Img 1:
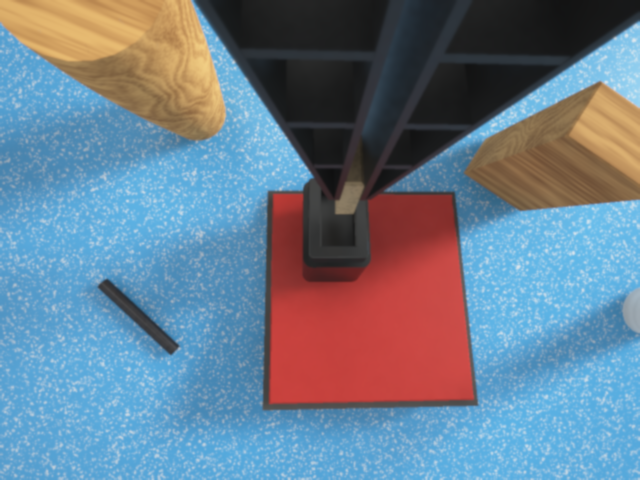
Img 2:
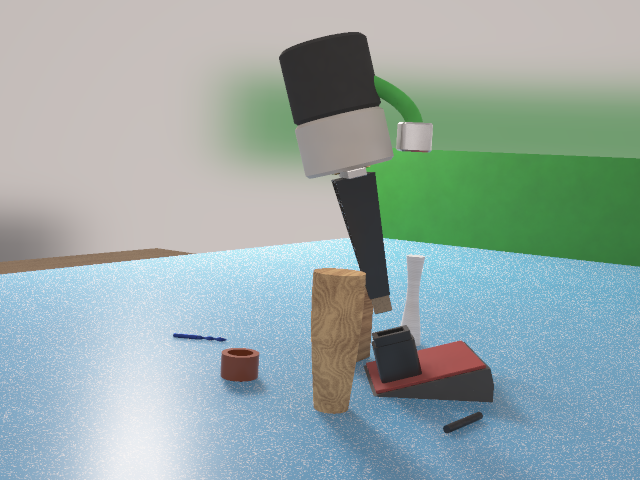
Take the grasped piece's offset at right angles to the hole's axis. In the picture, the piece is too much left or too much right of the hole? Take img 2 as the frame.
Too much left

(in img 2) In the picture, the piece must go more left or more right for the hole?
More right
